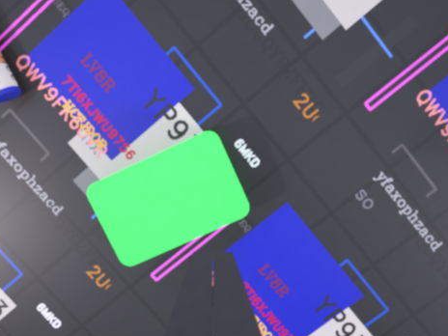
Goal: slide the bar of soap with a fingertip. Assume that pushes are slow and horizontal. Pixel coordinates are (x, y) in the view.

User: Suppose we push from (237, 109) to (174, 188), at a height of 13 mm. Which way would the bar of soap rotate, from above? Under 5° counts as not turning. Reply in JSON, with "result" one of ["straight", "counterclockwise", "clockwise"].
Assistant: {"result": "straight"}
